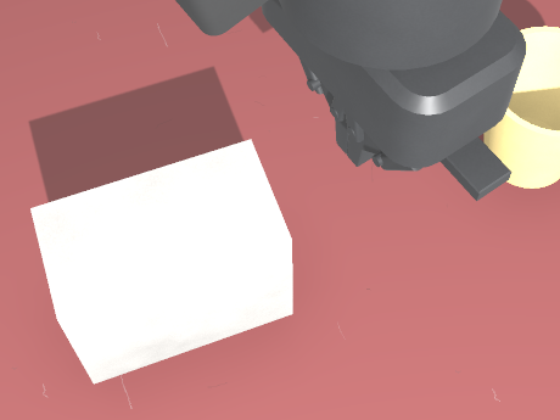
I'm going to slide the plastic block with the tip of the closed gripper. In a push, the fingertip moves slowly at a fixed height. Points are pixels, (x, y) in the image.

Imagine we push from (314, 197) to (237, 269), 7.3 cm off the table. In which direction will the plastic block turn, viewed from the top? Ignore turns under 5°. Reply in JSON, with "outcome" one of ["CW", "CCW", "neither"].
{"outcome": "CW"}
